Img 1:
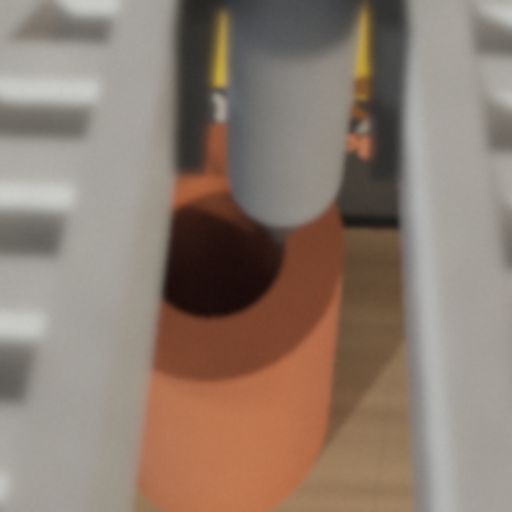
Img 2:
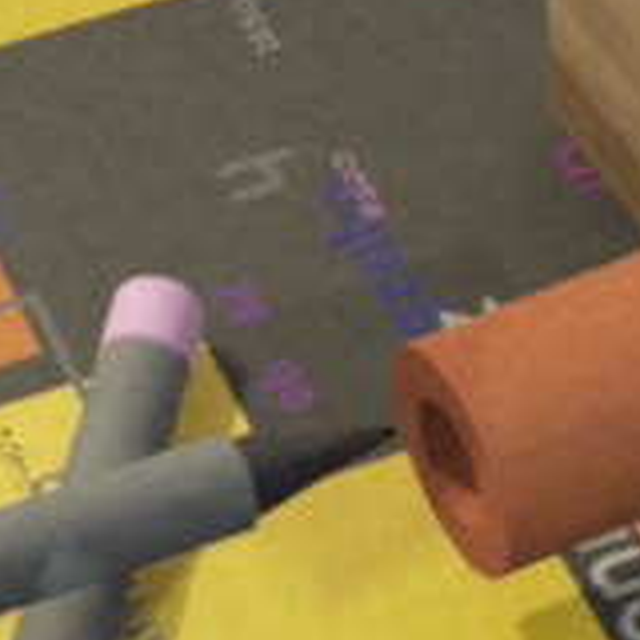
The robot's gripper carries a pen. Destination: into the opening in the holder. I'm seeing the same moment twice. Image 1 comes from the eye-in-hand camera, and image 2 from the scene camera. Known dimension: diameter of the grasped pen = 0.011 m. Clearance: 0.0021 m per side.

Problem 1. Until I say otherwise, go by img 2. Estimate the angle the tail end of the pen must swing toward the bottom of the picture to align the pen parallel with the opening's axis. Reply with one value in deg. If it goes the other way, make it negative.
3
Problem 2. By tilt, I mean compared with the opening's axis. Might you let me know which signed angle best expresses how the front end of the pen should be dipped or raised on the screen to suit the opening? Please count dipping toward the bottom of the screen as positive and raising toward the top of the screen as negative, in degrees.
-3°
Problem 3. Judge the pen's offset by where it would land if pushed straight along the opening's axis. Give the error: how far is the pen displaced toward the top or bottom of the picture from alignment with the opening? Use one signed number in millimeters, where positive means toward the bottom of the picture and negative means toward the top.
-5.7 mm
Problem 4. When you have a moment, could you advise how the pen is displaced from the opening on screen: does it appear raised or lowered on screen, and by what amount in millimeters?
Raised, 5.7 mm
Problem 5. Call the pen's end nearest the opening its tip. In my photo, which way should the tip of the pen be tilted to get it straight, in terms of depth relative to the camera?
Toward the camera
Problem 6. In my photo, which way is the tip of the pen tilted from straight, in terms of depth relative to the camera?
Away from the camera
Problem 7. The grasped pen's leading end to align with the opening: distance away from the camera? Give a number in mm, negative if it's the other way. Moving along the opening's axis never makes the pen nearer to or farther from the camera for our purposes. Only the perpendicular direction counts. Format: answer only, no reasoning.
-4.1
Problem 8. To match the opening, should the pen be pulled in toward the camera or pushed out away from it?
Pulled in
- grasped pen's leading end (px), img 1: (280, 237)
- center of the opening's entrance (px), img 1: (214, 245)
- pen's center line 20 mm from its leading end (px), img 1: (284, 163)
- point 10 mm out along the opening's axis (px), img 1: (212, 203)
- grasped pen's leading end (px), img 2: (393, 430)
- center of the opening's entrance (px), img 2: (449, 463)
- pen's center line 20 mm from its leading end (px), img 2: (227, 485)
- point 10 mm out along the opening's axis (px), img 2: (367, 496)
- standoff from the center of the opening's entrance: 3.2 mm
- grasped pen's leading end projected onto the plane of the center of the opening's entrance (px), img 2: (419, 419)
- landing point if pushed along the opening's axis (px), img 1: (280, 251)
